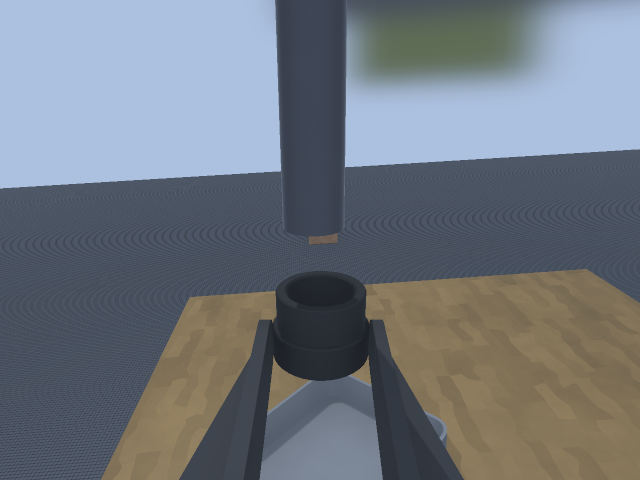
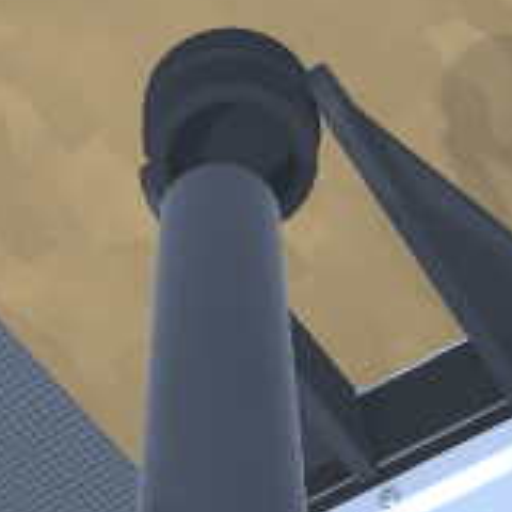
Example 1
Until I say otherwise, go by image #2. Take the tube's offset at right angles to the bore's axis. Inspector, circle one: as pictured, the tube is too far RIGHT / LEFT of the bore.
Left
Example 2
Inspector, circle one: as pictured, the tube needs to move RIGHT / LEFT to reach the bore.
Right
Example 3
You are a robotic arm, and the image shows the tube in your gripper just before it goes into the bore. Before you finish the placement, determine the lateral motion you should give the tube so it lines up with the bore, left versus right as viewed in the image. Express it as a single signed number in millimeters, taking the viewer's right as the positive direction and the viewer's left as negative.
+2.8 mm
